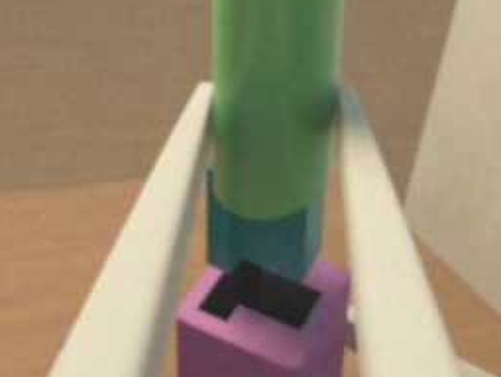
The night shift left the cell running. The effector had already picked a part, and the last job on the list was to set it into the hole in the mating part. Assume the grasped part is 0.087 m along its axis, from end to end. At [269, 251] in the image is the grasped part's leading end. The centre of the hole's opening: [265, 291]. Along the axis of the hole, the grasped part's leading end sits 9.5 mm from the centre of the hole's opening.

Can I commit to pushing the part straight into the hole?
Yes. It's lined up and straight, so slide it straight in.
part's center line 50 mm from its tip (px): [279, 13]
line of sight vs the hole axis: 43°
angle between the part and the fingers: 75°
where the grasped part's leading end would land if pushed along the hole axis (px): [268, 290]
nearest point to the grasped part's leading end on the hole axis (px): [267, 252]
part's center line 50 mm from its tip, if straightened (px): [279, 13]
